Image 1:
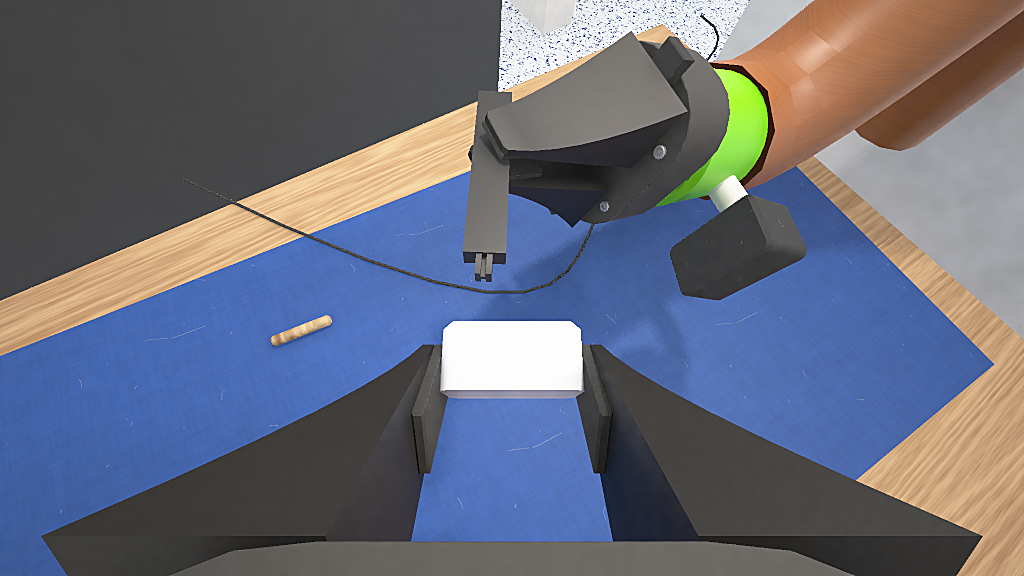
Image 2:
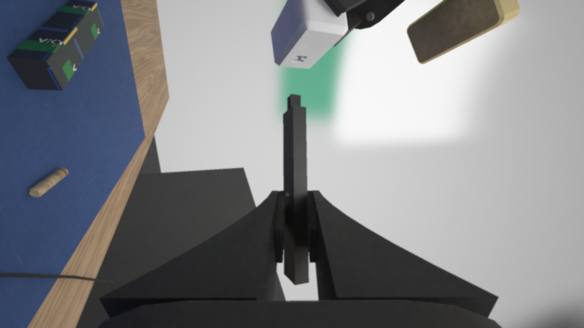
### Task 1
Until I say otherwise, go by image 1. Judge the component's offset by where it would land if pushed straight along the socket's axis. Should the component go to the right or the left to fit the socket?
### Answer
It should go to the right.
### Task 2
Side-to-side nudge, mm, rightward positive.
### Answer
2 mm
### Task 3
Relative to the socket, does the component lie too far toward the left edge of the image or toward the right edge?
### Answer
It lies too far toward the left edge.
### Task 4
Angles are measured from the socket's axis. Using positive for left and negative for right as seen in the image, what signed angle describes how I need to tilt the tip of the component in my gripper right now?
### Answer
-2.0°
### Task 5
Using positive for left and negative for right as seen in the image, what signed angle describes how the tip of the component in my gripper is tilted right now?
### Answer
2.0°
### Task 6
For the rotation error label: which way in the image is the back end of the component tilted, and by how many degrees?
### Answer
Right, 2.0°
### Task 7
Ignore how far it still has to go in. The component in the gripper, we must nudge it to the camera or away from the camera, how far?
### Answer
To the camera, 4 mm.
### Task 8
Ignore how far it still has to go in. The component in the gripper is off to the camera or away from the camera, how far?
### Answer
Away from the camera, 4 mm.
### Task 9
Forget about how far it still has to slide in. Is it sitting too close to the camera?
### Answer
No
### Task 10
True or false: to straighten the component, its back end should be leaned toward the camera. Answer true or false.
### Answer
true
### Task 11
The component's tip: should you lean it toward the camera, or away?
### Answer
away
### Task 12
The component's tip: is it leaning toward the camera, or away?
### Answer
toward
